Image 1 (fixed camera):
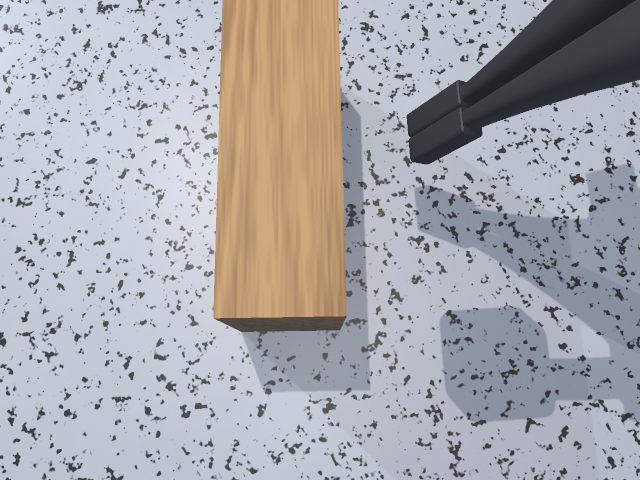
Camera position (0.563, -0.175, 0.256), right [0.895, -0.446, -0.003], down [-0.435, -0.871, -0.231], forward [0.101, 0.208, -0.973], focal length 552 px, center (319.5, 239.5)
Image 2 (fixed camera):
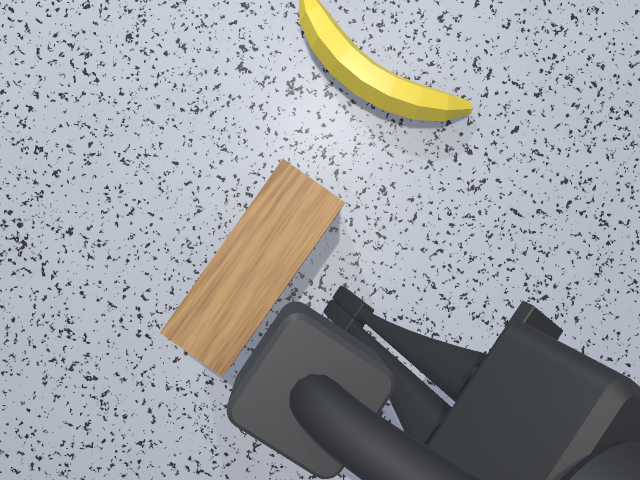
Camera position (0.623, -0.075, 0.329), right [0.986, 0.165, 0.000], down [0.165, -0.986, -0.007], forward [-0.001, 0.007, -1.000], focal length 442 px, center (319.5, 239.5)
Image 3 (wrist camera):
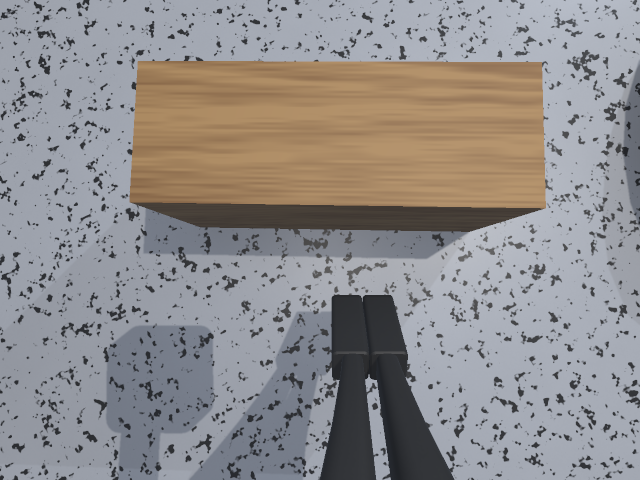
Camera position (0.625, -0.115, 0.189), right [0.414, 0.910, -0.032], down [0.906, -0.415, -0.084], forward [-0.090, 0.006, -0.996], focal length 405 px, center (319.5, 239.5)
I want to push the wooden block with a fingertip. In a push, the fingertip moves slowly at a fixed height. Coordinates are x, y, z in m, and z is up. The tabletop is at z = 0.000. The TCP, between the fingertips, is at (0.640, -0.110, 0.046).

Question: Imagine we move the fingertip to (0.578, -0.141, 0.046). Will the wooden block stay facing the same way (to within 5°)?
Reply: No

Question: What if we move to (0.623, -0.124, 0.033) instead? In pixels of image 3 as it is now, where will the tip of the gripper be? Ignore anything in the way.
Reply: (308, 277)

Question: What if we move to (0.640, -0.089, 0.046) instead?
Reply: (418, 280)

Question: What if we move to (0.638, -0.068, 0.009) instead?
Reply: (441, 256)

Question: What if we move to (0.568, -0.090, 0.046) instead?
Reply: (329, 102)

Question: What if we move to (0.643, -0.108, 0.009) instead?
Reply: (364, 304)
